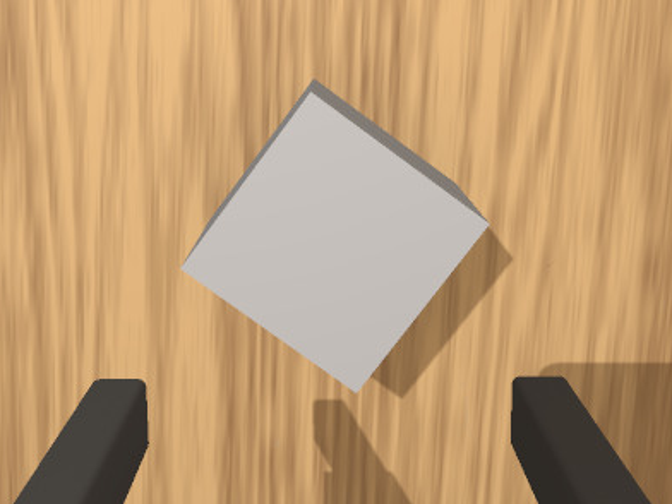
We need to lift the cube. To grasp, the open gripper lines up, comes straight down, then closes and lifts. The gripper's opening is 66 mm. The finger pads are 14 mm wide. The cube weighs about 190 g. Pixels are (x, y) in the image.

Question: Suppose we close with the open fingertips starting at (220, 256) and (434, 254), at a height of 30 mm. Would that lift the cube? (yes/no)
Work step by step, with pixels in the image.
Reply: Way in: a finger hits the cube at (201, 264).
Answer: no
